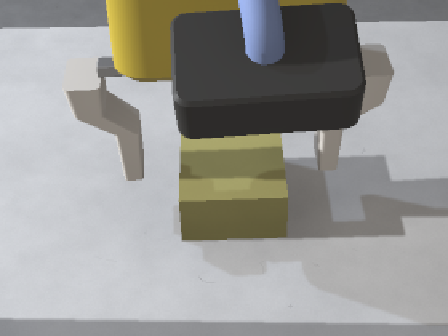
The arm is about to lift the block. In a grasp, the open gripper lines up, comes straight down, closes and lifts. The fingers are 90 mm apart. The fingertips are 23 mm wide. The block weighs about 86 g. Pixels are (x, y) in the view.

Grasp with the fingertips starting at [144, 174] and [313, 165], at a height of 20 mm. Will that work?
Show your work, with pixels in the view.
Way in: clear.
The fingers overlap it by 8 mm from their tips.
Width at the pads: 54 mm
Once gripped, the pads press on it head-on.
Weight: about 86 g
Center of mass: [232, 179], 1 mm horizontally from the middle of where it's gripped
The pads can hold that.
Answer: Yes.
